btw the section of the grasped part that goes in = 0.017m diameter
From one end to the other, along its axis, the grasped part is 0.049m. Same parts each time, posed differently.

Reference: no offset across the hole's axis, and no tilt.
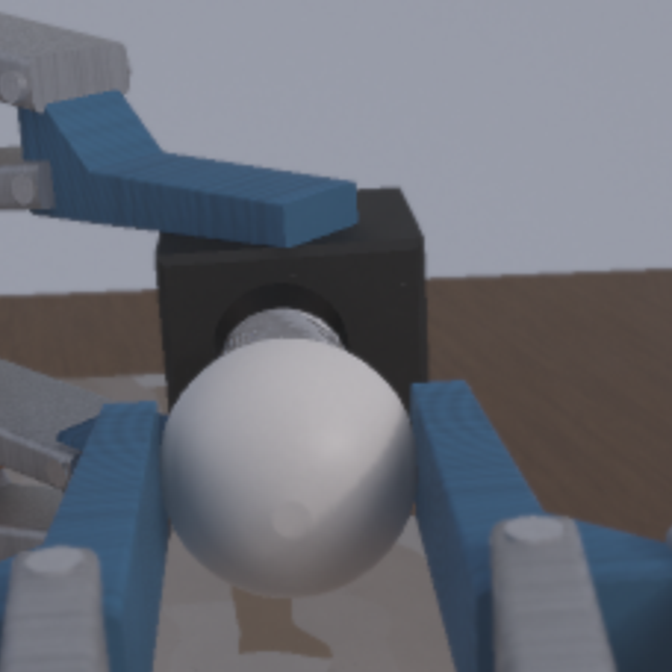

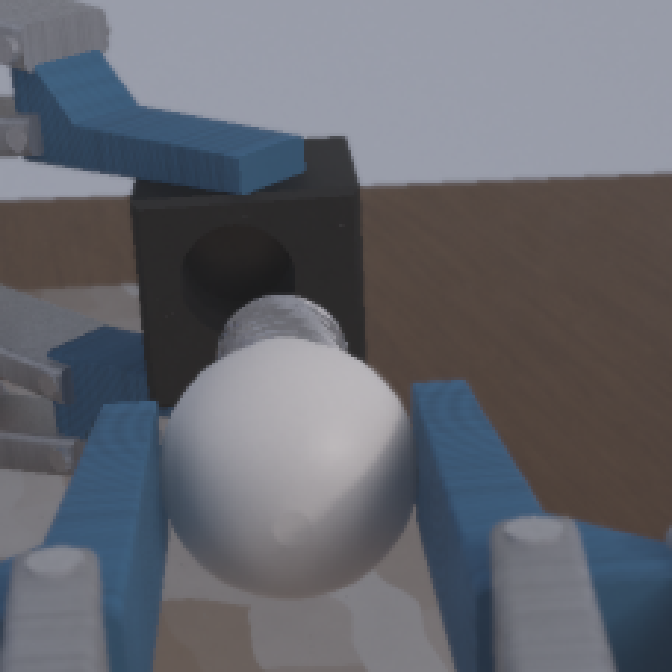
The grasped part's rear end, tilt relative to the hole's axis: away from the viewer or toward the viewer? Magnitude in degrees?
0°
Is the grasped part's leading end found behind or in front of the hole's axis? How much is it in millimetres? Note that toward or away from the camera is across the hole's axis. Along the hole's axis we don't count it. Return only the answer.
5.0 mm in front
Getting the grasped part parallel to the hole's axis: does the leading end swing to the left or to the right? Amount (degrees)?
0°
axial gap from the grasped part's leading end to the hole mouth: 45.6 mm

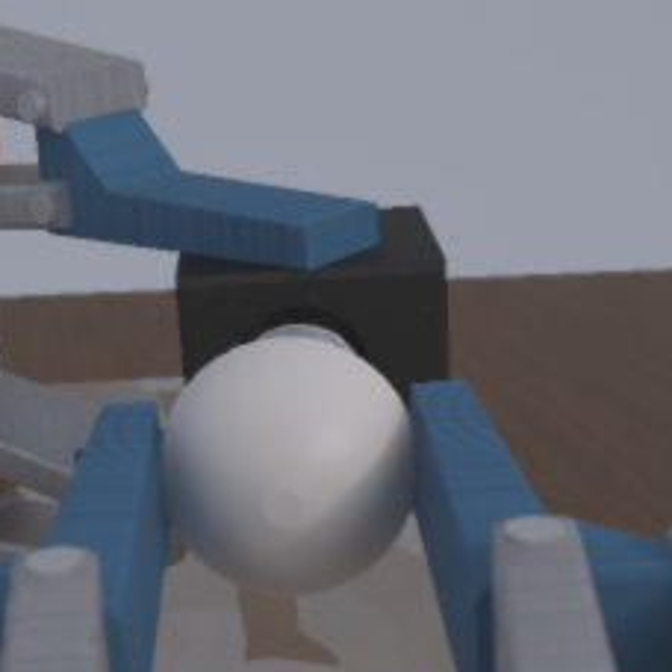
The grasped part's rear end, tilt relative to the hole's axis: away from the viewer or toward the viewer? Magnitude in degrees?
4° toward
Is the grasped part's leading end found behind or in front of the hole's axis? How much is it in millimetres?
0.3 mm in front
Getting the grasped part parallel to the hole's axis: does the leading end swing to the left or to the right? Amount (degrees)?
3° left
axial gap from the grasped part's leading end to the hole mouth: 6.4 mm

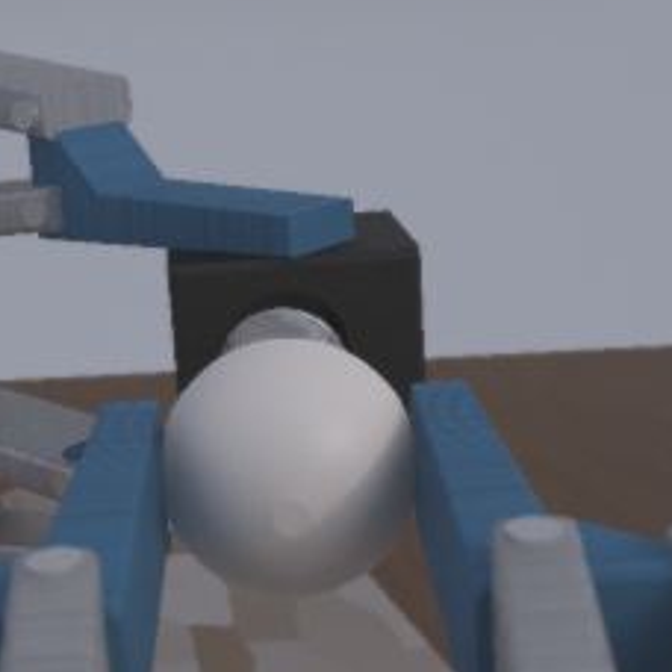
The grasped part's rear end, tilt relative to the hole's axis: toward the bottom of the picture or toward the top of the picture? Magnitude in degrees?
3° down
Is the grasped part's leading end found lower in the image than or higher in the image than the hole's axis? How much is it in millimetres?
3.0 mm higher
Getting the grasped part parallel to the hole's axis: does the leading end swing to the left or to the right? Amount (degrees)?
2° left
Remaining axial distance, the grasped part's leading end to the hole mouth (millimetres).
Can't tell exactly when looking along the axis: probably 5 to 28 mm. A side view would help.
